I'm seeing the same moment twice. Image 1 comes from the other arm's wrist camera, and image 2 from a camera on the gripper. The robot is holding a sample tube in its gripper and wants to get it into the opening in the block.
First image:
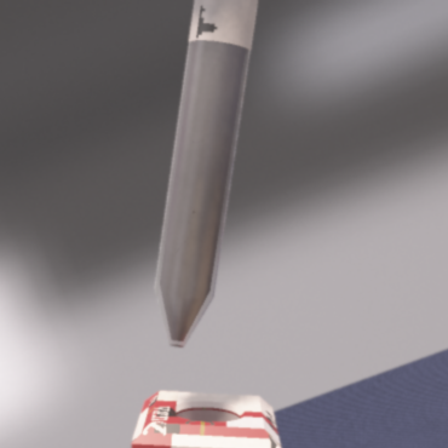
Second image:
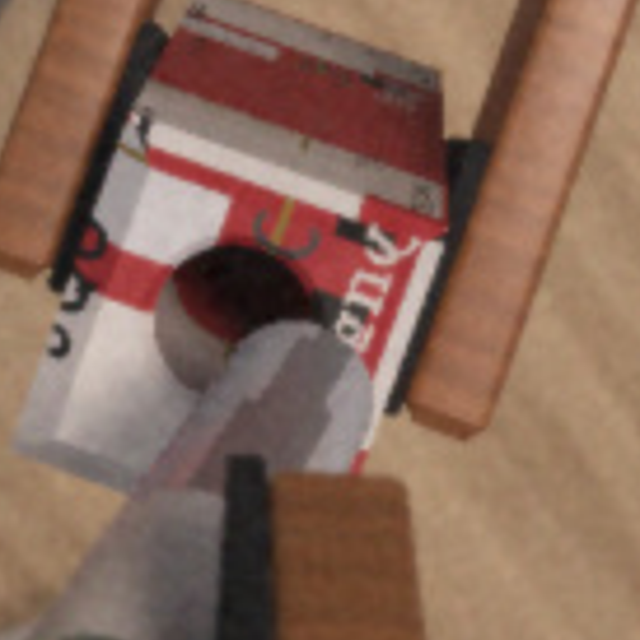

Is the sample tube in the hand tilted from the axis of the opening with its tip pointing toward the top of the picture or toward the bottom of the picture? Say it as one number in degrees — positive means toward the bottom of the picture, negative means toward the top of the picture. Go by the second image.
-1
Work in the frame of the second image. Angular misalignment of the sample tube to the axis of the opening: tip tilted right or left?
right
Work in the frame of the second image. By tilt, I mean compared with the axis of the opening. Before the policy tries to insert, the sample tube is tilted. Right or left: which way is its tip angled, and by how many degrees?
Right, 6 degrees
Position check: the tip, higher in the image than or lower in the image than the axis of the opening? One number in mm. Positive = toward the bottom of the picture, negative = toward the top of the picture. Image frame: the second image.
0.1
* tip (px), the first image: (176, 345)
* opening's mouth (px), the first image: (208, 411)
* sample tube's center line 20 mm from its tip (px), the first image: (196, 203)
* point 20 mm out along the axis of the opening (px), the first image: (214, 272)
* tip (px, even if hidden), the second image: (316, 366)
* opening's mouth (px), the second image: (233, 325)
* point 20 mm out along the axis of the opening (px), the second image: (212, 406)
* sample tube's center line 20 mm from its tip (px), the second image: (260, 458)
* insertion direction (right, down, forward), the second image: [0.09, -0.03, 1.00]
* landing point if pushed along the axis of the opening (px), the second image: (320, 328)
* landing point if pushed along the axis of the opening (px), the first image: (173, 412)
